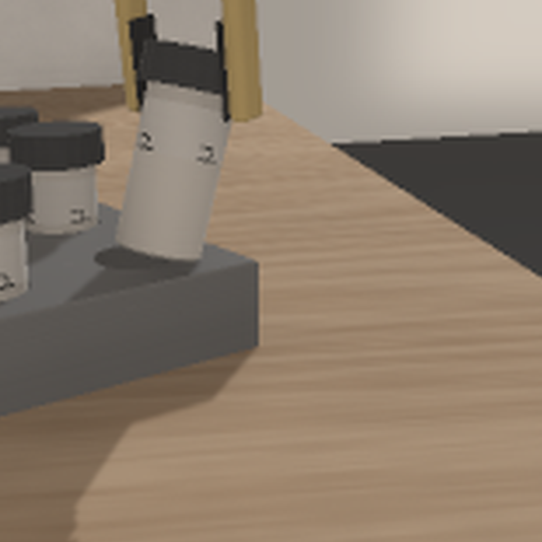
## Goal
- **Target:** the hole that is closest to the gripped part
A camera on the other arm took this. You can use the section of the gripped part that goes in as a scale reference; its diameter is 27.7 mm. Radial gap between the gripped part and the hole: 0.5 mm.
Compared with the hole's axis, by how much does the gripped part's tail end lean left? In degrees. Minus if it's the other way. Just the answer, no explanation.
-14

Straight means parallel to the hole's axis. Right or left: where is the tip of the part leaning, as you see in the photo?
left

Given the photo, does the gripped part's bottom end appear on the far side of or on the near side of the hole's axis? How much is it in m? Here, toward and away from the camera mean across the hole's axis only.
Can't tell exactly from this view: probably between 0.0120 m to the near side and 0.0050 m to the far side. I'd look again from closer, or from another side.

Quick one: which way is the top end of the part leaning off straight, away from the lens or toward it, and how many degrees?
Away from the lens, 8°

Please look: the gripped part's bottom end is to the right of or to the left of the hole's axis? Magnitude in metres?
0.0067 m right

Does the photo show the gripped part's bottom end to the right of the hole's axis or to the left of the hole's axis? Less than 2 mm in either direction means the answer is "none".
right
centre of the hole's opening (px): (136, 256)
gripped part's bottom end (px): (157, 251)
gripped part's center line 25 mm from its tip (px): (174, 173)
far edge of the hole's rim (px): (136, 244)
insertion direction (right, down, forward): [0.05, 0.94, 0.35]
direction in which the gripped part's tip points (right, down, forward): [-0.20, 0.95, 0.23]
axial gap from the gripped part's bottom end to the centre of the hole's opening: 0.0035 m
